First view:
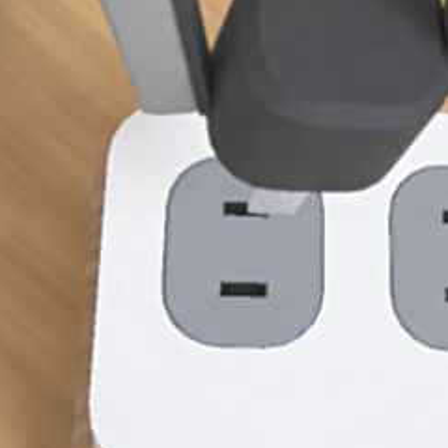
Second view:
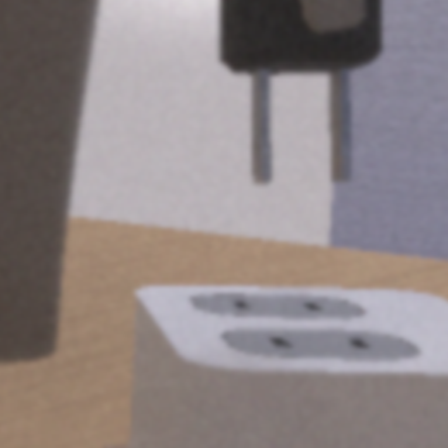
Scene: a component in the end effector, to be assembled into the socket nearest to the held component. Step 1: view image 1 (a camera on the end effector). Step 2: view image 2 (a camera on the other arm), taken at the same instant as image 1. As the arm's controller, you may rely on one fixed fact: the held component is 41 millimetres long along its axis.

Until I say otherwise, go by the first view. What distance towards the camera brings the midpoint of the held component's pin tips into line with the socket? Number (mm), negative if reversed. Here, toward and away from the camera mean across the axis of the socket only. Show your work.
The first view: bottom at x=268, y=166, socket at x=244, y=248
The second view: bottom at x=301, y=183, socket at x=320, y=343
Let g be the gap along the axis, d the offset away from the first view's camera, and s the offset to the right in the first view
s ≈ 0.2 mm
In the first view it looks 11.7 mm out along the axis: 0.3 g + 0.95 d = 11.7
In the second view it looks 24.9 mm out along the axis: 0.98 g + 0.19 s = 24.9
Solving: g = 25.4 mm, d = 4.3 mm
So: 4.3
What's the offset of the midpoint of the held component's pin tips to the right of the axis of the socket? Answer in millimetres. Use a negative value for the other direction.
0.2
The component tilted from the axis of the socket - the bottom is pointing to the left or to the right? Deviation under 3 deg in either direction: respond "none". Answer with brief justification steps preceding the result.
Bottom at x=268, y=166
30 mm back along its center line: x=325, y=70
If it were straight, that would be at x=291, y=78
The difference has a component of 30.9 px to the right
At about 8.42 px/mm, that's 30.9 / 8.42 = 3.7 mm
Its rear end leans asin(3.7 / 30) = 7° that way, so its bottom points to the left
So: Left
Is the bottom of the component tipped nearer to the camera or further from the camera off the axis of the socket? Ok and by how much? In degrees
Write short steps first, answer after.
Bottom at x=268, y=166
30 mm back along its center line: x=325, y=70
If it were straight, that would be at x=291, y=78
The difference has a component of 16.5 px further from the camera
At about 7.61 px/mm, that's 16.5 / 7.61 = 2.2 mm
Its rear end leans asin(2.2 / 30) = 4° that way, so its bottom points nearer to the camera
So: 4 deg nearer
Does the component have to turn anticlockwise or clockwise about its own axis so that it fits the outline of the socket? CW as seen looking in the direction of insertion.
Clockwise
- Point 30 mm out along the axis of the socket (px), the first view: x=262, y=182
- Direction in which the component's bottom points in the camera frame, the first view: [-0.32, 0.45, 0.83]
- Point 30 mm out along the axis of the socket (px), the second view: x=331, y=154
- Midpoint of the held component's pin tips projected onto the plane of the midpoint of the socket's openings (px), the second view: x=292, y=341
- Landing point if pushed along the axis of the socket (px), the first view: x=253, y=223
